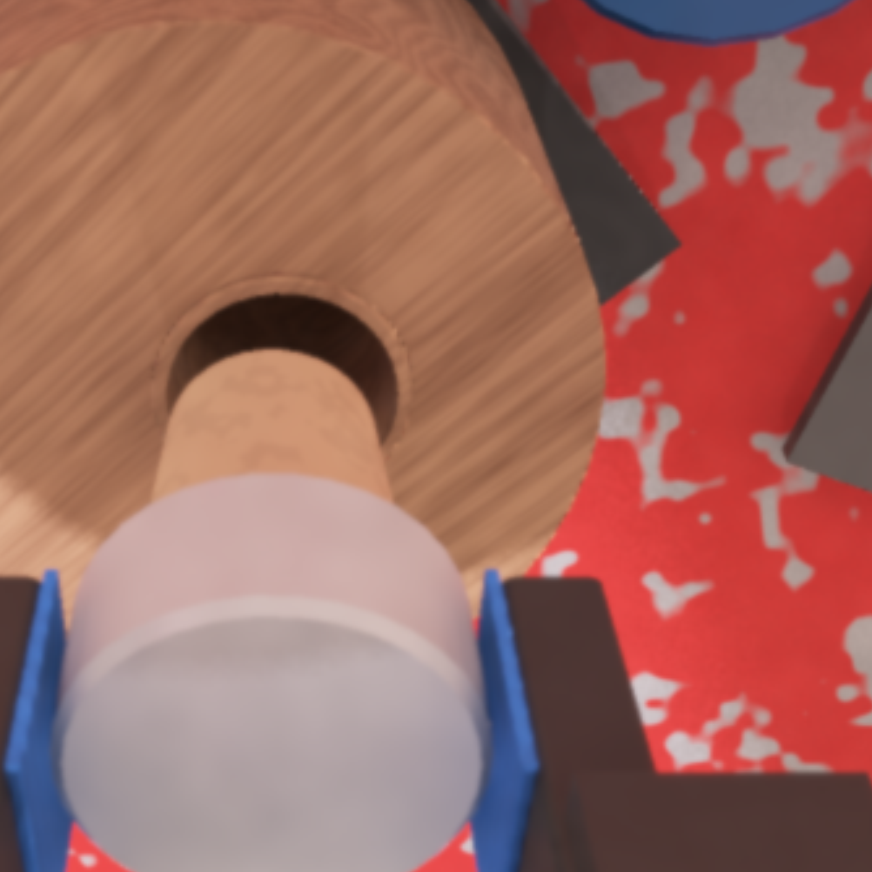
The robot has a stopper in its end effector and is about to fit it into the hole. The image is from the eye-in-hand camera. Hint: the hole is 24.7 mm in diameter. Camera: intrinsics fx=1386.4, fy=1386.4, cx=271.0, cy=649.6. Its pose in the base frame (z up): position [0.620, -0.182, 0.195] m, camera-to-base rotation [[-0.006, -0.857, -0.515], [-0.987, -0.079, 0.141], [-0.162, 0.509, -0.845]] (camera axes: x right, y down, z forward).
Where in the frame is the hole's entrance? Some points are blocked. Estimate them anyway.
x=282, y=400

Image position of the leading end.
x=271, y=443

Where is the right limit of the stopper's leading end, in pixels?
x=375, y=442

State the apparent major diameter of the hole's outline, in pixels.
232

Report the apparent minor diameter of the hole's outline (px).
202

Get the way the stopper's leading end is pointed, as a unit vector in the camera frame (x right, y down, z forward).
[0.00, -0.66, 0.75]

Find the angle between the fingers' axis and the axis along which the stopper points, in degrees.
0.0

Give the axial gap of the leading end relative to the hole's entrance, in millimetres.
9.9

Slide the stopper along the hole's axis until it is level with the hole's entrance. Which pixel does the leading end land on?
x=271, y=392

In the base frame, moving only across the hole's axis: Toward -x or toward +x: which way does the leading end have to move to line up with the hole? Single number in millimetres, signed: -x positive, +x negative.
0.9

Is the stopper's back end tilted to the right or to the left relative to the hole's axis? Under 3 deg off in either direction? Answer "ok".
ok

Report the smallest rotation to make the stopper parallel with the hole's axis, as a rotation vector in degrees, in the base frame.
[0, 0, 0]

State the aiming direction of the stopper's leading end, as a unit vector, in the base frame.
[0.17, 0.16, -0.97]

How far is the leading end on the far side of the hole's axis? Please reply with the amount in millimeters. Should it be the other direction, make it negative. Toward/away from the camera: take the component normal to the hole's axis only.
-0.9

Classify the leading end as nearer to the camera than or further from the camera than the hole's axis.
nearer
